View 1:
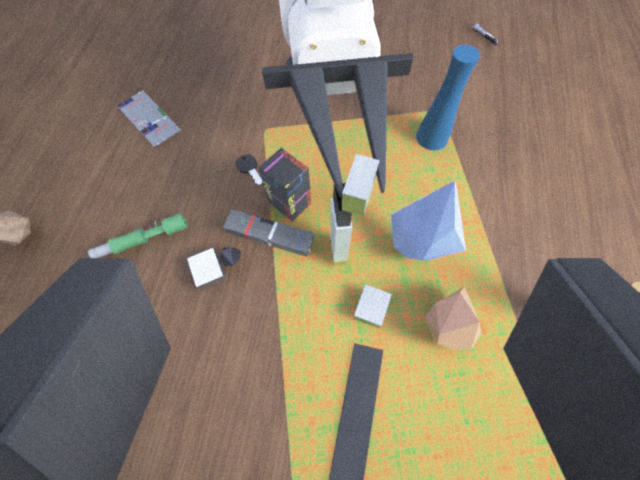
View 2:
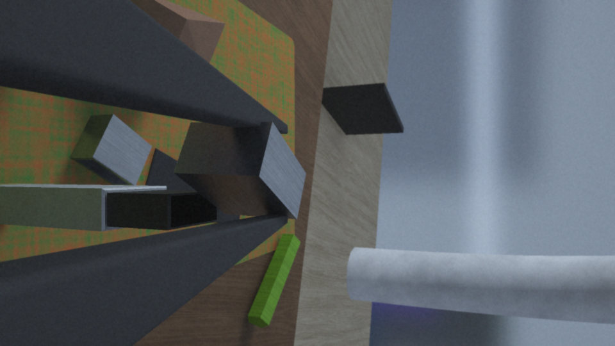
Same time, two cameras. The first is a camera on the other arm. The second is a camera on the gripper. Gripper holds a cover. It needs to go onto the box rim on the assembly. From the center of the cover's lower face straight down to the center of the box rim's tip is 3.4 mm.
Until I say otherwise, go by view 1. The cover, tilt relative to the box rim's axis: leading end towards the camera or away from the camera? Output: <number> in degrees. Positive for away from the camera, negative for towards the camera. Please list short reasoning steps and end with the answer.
Leading end at (358, 194)
20 mm back along its center line: (360, 179)
If it were straight, that would be at (361, 177)
The difference has a component of 1.8 px towards the camera
At about 1.36 px/mm, that's 1.8 / 1.36 = 1.3 mm
Its back end leans asin(1.3 / 20) = 4° that way, so its leading end points away from the camera
So: 4

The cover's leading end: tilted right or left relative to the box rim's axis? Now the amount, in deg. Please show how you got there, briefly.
Leading end at (358, 194)
20 mm back along its center line: (360, 179)
If it were straight, that would be at (361, 177)
The difference has a component of 0.5 px left
At about 1.62 px/mm, that's 0.5 / 1.62 = 0.3 mm
Its back end leans asin(0.3 / 20) = 1° that way, so its leading end points right
So: Right, 1 degree

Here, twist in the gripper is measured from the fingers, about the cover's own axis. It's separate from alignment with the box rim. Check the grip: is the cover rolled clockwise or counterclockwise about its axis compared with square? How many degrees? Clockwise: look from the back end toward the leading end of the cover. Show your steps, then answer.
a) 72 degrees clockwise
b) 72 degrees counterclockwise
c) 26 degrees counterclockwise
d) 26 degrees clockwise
Across its leading end, its midline runs from (348, 191) to (369, 197)
Square in the fingers, that would run from (347, 196) to (369, 193)
So it's rolled about 26° clockwise
So: d

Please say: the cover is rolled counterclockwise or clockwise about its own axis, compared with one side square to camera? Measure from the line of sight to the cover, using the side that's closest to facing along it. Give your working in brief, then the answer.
Across its leading end, its midline runs from (348, 191) to (369, 197)
Square to the camera, that would run from (347, 193) to (369, 196)
So it's rolled about 10° clockwise
So: Clockwise

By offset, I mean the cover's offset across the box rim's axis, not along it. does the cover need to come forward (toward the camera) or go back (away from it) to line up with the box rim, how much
forward, 1.5 mm

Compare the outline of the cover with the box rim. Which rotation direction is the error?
Clockwise

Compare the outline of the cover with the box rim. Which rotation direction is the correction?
Counterclockwise
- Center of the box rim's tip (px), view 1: (342, 197)
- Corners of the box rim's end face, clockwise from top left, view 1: (333, 184), (346, 182), (352, 211), (338, 213)
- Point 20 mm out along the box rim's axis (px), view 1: (344, 181)
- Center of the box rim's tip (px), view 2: (195, 208)
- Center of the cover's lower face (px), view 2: (208, 171)
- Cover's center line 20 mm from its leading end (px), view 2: (272, 174)
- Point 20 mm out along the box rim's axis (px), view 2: (257, 211)
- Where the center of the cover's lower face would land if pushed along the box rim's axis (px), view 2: (198, 171)
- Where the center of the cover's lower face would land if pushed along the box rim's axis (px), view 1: (358, 197)

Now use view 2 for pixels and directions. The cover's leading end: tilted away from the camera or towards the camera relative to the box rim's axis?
Towards

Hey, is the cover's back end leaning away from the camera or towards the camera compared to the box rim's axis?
Away

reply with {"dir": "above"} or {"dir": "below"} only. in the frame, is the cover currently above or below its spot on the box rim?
{"dir": "above"}
